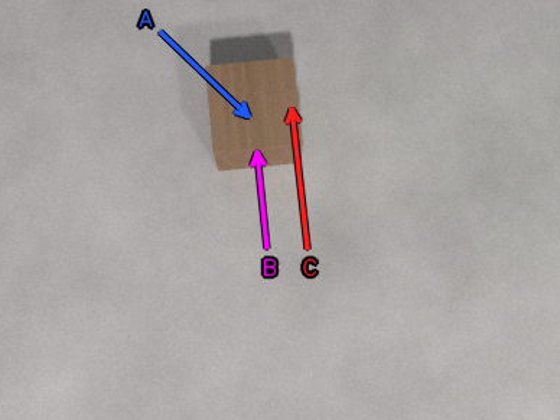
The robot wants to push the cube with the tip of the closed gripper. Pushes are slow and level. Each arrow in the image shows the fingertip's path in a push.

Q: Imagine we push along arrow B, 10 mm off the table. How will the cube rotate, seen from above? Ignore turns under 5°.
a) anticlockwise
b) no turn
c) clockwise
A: b
